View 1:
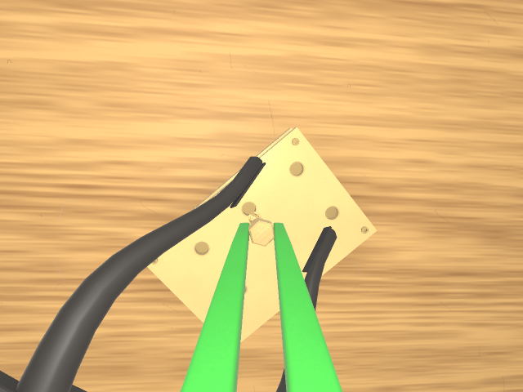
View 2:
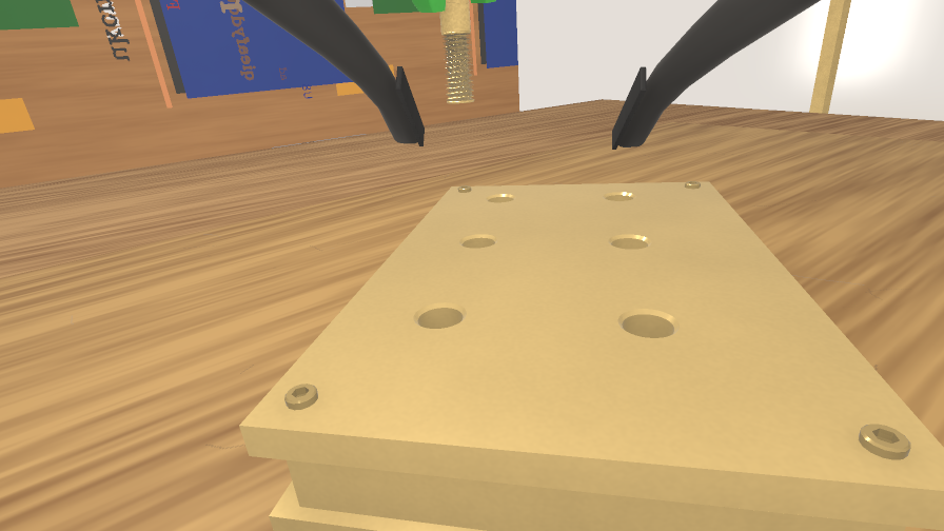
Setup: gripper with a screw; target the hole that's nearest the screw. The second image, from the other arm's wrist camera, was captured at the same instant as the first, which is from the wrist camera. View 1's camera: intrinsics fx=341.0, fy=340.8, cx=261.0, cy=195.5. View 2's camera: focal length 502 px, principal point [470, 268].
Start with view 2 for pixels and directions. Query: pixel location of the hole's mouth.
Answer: [478, 240]

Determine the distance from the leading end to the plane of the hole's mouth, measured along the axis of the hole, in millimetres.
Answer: 29.9 mm

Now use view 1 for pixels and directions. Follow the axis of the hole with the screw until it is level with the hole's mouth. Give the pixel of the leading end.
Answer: [249, 204]

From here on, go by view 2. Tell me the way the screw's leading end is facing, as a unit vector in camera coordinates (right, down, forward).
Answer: [0.06, 0.92, 0.39]

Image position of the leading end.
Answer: [460, 102]

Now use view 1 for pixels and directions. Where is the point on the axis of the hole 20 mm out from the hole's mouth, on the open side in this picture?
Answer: [252, 218]

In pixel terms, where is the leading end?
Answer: [254, 217]

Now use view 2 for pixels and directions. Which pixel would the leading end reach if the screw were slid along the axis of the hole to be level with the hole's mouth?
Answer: [471, 237]

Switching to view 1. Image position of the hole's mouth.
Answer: [249, 209]

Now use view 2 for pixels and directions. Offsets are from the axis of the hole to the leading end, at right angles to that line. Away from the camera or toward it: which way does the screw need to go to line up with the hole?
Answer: toward

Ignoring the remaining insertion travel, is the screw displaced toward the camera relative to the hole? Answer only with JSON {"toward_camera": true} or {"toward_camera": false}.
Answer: {"toward_camera": false}

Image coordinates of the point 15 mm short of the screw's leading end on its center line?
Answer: [455, 21]

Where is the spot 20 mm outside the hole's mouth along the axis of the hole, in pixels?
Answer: [472, 152]
